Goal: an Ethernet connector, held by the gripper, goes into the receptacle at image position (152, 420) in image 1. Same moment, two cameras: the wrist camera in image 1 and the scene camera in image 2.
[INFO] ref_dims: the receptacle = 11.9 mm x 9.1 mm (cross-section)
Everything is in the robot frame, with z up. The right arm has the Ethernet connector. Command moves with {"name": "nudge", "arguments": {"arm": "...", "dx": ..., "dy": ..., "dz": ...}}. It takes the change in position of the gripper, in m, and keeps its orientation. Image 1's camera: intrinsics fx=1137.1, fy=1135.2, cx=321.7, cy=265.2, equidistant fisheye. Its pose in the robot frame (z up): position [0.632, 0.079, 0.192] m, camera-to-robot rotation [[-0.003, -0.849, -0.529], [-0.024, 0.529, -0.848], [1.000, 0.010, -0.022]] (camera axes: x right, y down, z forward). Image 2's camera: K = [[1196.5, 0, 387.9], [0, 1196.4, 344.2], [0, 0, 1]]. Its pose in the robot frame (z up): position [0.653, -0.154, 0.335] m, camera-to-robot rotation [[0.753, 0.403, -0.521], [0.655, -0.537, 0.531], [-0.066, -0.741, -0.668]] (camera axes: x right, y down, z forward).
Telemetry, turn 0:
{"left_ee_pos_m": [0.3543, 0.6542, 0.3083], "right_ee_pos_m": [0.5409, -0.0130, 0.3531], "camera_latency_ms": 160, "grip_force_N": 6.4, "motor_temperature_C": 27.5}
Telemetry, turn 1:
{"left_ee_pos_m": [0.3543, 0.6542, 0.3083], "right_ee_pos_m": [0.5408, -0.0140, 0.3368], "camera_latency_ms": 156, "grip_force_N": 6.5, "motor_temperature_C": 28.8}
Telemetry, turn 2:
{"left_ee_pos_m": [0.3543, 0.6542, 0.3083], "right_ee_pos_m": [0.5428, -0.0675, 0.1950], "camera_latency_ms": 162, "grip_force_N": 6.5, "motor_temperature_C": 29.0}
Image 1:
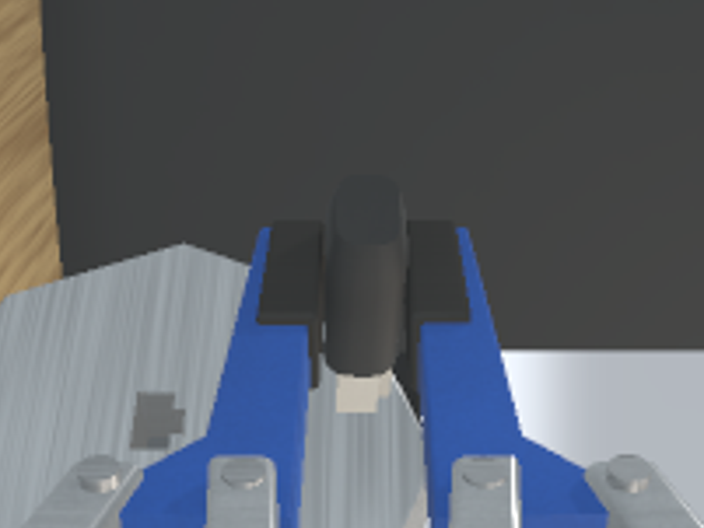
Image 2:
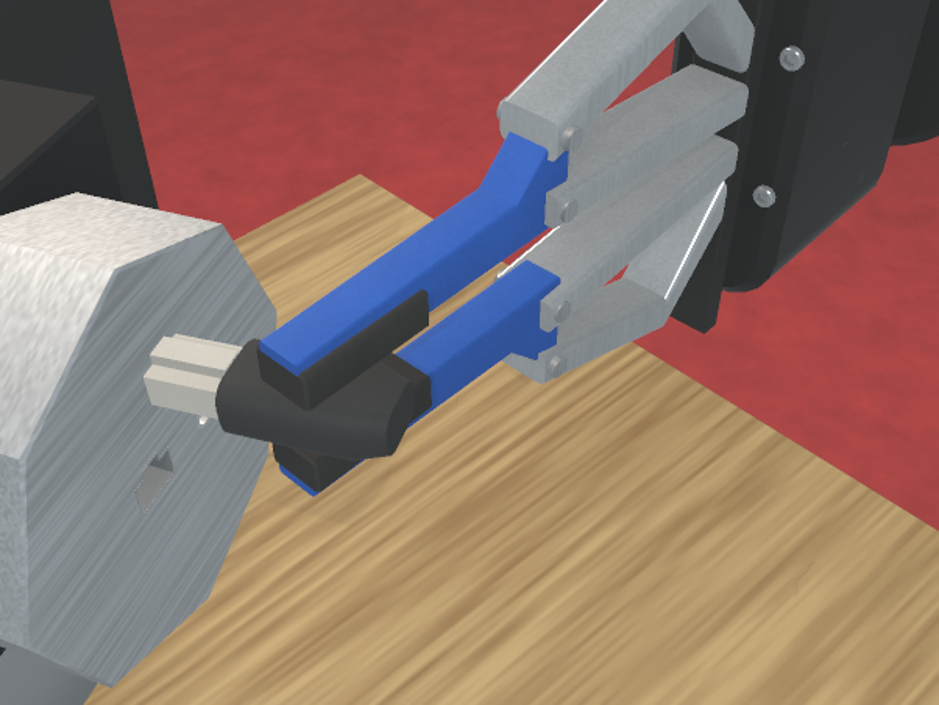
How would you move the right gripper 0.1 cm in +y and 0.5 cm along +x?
{"name": "nudge", "arguments": {"arm": "right", "dx": 0.0050, "dy": 0.0010, "dz": 0.0000}}
